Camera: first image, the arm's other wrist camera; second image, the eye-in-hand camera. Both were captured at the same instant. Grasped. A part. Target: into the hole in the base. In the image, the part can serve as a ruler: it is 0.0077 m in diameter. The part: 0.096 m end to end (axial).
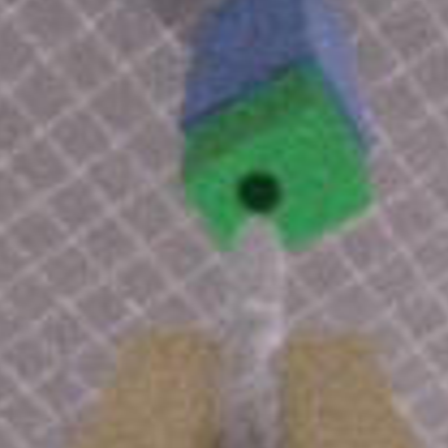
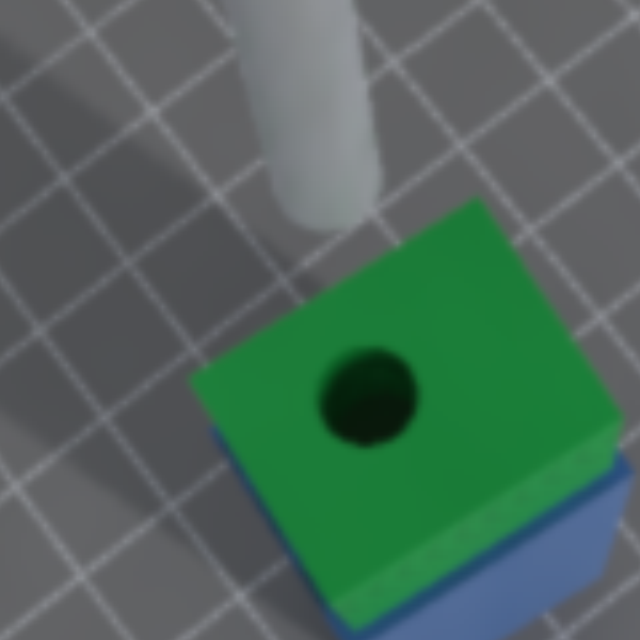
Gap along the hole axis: 40.6 mm
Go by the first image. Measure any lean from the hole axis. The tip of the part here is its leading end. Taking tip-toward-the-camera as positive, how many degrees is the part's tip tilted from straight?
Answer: -8 degrees
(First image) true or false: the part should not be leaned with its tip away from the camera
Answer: true
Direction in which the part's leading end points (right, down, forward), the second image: [0.01, 0.31, 0.95]
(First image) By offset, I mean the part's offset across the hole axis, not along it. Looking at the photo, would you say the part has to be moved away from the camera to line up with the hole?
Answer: Yes
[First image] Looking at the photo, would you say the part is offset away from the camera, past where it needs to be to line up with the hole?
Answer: No
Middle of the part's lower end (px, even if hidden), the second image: [328, 185]
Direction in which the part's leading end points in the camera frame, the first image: [0.01, -0.34, 0.94]
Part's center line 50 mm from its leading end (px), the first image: [252, 350]
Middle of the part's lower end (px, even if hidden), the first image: [257, 239]
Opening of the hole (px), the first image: [258, 192]
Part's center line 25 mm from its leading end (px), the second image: [293, 25]
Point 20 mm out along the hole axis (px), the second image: [350, 352]
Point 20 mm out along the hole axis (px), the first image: [258, 234]
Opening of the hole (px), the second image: [367, 396]
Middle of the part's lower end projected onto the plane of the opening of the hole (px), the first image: [258, 153]
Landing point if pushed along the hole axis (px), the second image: [366, 305]
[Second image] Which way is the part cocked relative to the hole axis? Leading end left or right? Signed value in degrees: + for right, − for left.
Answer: 0
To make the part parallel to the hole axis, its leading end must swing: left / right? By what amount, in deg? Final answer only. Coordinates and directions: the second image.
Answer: 0°
